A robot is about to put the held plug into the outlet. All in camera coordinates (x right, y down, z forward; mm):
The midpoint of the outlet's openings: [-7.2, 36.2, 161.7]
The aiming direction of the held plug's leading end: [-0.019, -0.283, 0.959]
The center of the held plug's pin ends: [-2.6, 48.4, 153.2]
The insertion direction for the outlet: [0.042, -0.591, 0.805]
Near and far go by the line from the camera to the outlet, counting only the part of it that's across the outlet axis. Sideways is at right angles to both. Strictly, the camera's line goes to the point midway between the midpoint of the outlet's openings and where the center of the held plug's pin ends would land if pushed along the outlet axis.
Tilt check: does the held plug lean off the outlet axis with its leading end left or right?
Left
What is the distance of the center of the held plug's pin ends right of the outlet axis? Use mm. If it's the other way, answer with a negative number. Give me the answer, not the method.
5
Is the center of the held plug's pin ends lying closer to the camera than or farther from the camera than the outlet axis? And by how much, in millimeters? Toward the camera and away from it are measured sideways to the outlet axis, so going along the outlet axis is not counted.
4 mm farther
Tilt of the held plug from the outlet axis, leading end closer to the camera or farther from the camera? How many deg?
20 degrees farther
